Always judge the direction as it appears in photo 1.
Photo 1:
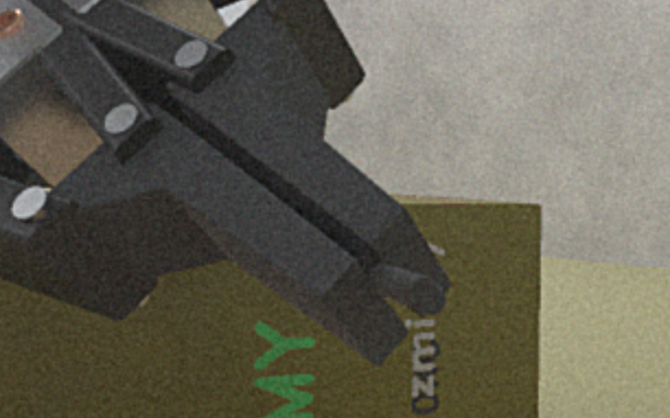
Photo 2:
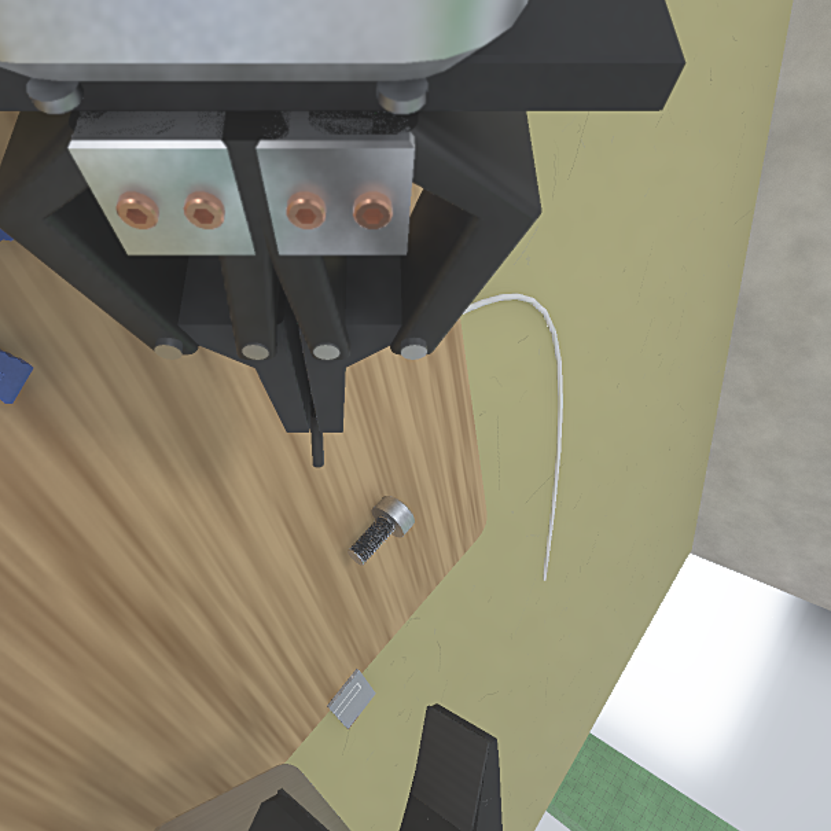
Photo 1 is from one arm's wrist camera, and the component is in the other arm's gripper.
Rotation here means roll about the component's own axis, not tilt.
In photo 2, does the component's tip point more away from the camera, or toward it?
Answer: away
